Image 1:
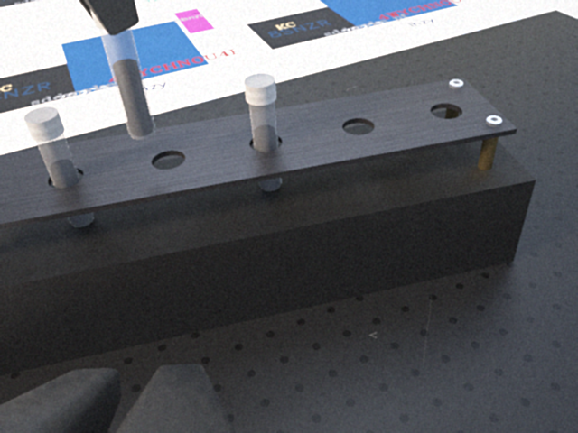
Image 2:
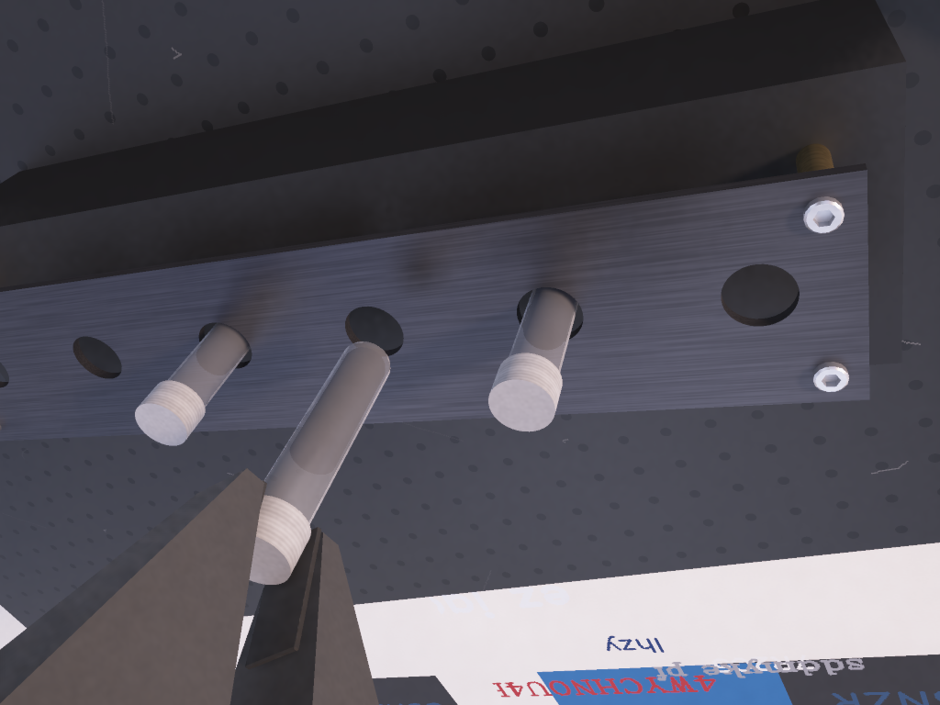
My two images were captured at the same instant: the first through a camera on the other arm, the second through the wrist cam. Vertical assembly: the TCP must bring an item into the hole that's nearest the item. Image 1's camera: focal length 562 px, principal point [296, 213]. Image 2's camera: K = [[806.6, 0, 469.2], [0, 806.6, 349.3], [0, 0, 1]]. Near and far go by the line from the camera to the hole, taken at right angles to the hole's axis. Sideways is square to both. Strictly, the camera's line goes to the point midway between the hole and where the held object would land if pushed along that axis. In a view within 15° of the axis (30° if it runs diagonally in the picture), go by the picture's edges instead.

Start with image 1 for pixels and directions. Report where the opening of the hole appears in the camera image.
[168, 159]
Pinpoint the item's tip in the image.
[143, 133]
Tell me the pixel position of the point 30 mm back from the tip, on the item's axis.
[117, 38]
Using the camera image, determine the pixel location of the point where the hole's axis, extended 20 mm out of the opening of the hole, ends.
[155, 105]
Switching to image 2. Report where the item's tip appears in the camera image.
[368, 359]
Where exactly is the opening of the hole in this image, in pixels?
[374, 332]
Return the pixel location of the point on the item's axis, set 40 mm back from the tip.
[256, 555]
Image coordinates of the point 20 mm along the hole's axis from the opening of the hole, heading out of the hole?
[331, 404]
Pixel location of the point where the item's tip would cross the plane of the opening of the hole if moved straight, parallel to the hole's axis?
[394, 313]
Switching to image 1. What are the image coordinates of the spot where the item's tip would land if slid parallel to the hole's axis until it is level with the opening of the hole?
[152, 168]
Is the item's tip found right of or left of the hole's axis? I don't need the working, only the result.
Left
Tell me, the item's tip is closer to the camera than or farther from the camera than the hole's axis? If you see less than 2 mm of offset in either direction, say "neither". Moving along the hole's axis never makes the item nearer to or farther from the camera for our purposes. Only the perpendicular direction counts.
Closer
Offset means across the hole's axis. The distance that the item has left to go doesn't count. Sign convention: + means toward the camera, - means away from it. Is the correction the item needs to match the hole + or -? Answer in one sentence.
The correction is -.
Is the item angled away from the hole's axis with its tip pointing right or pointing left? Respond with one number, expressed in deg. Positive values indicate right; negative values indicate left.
0.0
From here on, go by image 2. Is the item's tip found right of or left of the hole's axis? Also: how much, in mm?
Right, 1.5 mm
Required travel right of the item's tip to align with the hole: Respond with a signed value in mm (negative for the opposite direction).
-1.5
